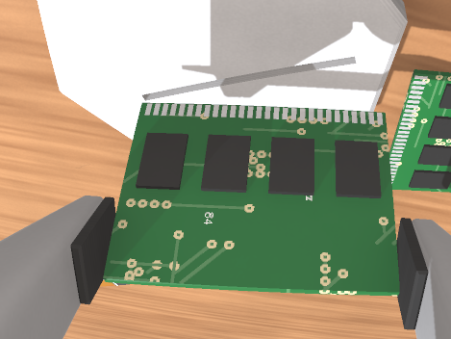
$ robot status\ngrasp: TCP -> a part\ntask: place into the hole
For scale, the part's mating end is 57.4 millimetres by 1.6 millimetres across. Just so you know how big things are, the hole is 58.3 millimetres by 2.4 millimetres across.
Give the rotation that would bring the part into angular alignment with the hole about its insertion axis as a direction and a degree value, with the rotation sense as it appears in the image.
anticlockwise 17 deg

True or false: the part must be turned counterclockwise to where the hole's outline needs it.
True

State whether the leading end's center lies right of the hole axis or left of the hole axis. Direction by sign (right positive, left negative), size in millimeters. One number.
5.4

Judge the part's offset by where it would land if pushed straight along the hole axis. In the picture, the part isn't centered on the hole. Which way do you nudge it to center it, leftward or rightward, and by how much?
Leftward, 5.4 mm

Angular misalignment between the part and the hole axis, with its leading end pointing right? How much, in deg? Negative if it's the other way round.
0

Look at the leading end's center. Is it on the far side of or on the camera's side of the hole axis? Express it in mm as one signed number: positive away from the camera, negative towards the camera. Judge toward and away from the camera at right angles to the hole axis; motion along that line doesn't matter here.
-5.6

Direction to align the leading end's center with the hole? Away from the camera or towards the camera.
Away

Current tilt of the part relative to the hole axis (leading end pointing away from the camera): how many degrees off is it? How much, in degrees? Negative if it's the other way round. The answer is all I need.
0
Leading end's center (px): [262, 107]
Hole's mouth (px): [243, 78]
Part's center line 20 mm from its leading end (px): [257, 178]
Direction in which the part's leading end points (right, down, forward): [0.02, -0.85, 0.53]
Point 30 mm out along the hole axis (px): [232, 174]
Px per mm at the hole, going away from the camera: 2.7
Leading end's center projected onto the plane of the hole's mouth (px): [266, 64]
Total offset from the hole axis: 7.8 mm
